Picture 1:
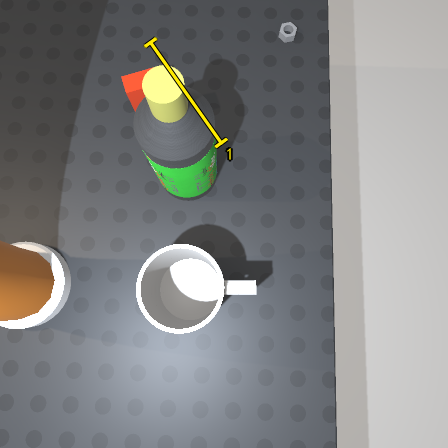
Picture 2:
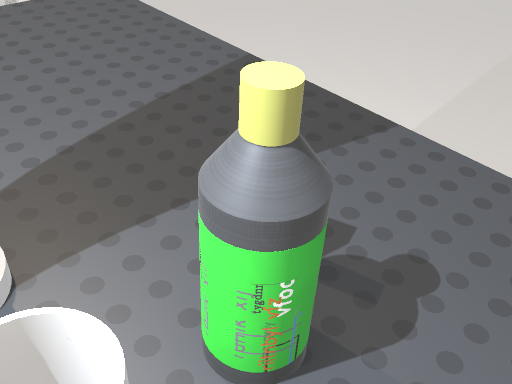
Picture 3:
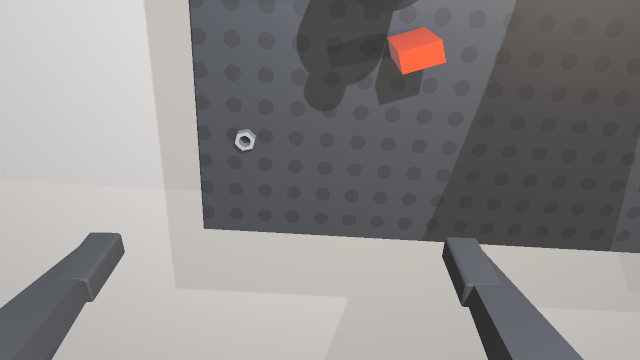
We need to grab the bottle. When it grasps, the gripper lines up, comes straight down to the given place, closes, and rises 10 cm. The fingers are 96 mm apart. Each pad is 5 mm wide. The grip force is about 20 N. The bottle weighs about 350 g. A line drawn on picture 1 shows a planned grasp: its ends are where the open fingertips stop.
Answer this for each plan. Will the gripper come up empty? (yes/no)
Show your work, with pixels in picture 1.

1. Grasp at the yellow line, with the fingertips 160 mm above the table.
Open fingertips: [150, 42] and [221, 142]
Way in: clear.
The fingers overlap it by 23 mm from their tips.
They meet a corner or a slope.
That's too steep for friction to hold.
Answer: yes
